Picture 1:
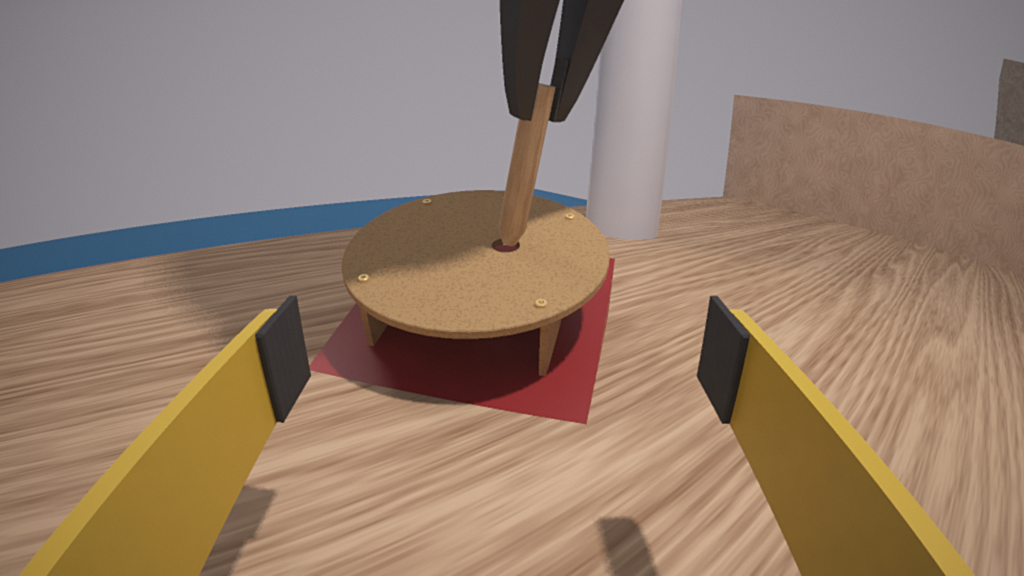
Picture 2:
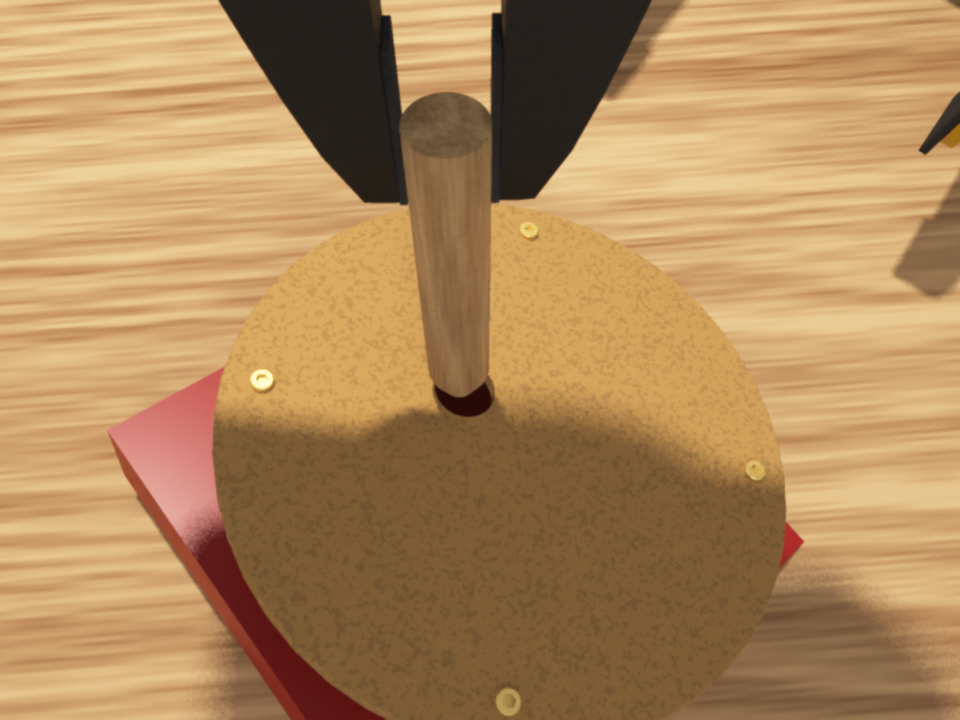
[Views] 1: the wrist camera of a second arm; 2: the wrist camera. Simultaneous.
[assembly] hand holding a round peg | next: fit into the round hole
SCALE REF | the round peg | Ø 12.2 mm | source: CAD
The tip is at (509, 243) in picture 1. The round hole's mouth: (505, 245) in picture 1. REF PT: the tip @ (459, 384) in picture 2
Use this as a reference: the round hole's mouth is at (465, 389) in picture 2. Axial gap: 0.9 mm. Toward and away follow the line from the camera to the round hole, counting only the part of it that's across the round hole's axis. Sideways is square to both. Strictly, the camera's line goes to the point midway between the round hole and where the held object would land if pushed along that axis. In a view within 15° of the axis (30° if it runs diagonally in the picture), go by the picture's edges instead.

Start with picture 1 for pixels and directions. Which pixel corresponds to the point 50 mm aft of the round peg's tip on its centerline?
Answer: (530, 134)
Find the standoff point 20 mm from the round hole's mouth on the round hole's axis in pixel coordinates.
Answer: (505, 205)
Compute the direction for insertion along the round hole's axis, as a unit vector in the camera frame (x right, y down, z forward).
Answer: [0.01, 0.82, 0.57]
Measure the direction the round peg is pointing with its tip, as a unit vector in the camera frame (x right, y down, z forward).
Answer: [-0.18, 0.88, 0.45]
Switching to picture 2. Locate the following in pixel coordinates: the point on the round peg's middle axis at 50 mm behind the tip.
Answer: (451, 230)
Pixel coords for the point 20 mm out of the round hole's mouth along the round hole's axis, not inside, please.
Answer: (488, 340)
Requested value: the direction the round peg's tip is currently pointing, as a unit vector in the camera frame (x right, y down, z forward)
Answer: [0.00, 0.50, 0.87]
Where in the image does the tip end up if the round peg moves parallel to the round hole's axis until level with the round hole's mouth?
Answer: (458, 386)
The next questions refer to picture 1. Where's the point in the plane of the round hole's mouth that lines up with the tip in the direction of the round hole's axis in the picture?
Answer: (509, 244)
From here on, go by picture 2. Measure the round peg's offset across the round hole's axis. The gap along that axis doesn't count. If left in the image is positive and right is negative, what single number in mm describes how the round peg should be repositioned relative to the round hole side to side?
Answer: -1.5 mm
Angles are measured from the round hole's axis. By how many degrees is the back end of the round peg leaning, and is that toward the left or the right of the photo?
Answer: 12°, toward the left.
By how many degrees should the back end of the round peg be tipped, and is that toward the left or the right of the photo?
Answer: 12°, toward the right.
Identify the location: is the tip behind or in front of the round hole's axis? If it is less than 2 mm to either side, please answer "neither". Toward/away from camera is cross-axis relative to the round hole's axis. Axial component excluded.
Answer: neither
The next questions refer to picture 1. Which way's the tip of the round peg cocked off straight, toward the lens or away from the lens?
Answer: Toward
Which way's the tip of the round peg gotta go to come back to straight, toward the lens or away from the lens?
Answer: Away
